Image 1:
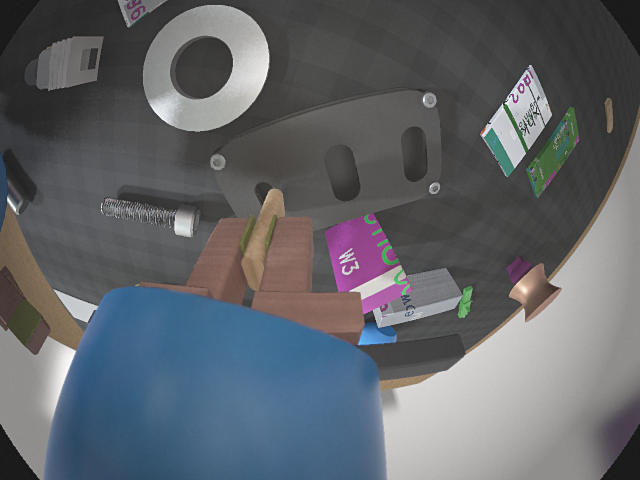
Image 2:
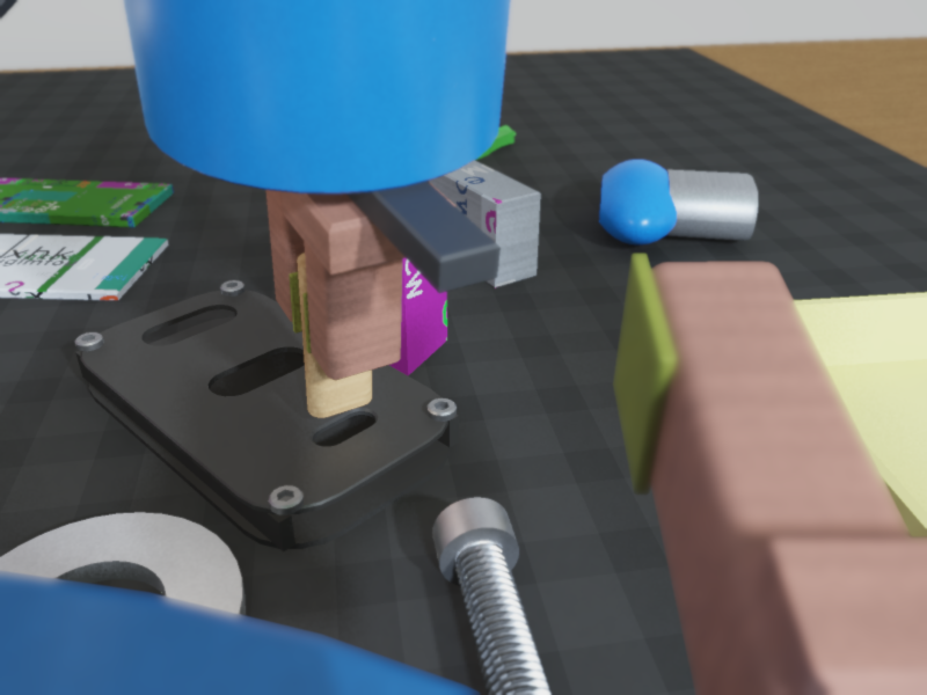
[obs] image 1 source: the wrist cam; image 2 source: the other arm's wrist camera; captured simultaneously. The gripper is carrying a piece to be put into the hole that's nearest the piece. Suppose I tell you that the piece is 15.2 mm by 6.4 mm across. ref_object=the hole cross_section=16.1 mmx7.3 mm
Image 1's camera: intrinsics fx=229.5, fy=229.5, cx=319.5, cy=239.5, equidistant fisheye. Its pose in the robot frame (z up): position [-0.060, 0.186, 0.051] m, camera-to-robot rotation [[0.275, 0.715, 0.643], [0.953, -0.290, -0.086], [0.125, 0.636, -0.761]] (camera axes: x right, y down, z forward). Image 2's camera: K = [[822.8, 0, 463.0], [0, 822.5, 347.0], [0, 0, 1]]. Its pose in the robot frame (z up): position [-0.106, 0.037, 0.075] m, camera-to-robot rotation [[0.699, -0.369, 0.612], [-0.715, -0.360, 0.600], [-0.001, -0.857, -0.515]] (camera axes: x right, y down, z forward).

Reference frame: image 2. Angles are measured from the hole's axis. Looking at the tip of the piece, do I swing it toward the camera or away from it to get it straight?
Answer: Toward
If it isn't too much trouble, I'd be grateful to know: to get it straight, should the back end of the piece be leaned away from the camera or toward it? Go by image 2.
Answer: Away
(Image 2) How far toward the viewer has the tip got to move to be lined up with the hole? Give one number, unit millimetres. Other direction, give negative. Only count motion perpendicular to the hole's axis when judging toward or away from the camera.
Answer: 3.8
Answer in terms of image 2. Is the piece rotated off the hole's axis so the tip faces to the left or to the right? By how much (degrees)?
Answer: Left, 2 deg
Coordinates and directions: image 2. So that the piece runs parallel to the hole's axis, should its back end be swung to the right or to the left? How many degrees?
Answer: Left, 2 deg
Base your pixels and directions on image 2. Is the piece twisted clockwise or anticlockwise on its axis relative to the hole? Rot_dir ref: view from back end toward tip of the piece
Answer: Clockwise
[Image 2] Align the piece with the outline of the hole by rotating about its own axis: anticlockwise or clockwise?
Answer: Anticlockwise
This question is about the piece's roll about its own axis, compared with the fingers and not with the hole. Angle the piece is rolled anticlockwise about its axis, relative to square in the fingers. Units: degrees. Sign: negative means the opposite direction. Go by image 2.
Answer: 0
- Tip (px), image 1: (276, 204)
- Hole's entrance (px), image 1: (268, 198)
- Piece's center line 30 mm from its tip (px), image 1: (261, 253)
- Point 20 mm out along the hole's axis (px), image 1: (264, 226)
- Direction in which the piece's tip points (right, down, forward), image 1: [0.01, -0.64, 0.77]
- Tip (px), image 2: (340, 402)
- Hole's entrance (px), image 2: (344, 426)
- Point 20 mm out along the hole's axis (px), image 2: (337, 351)
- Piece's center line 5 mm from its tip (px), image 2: (339, 385)
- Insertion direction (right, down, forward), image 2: [0.00, 0.86, 0.52]
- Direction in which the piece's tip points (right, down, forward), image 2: [-0.06, 0.79, 0.61]
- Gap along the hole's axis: 4.2 mm
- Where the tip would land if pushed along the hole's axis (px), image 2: (341, 417)
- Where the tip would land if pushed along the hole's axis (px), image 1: (276, 199)
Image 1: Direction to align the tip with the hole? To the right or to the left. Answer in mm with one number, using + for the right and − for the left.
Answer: -3.8
